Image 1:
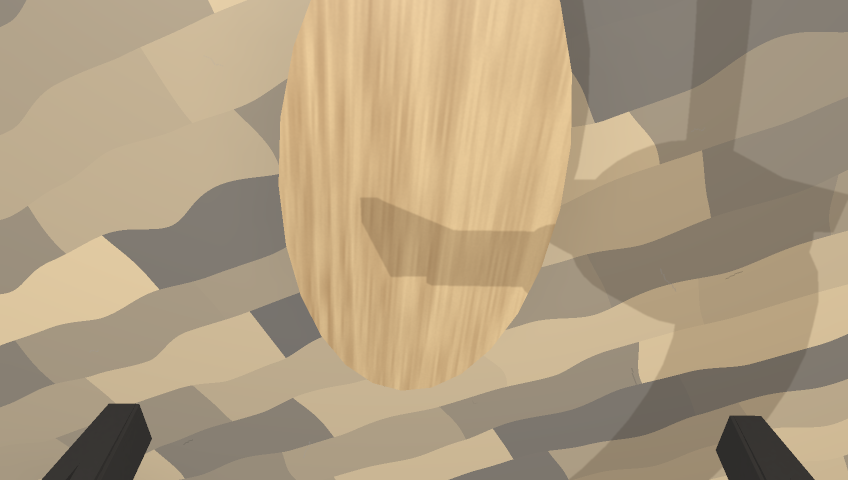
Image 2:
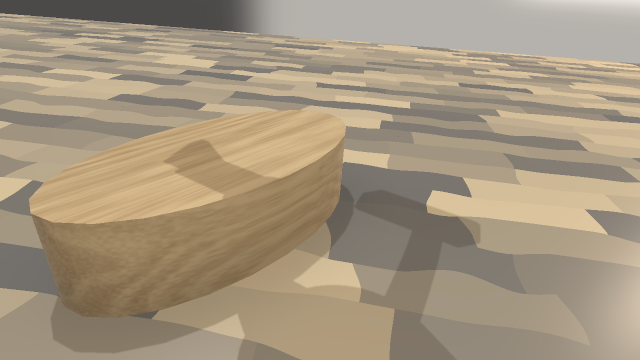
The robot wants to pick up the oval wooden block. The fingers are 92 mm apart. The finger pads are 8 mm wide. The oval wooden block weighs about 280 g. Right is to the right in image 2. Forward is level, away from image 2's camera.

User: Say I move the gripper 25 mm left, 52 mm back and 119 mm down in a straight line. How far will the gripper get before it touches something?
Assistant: About 105 mm
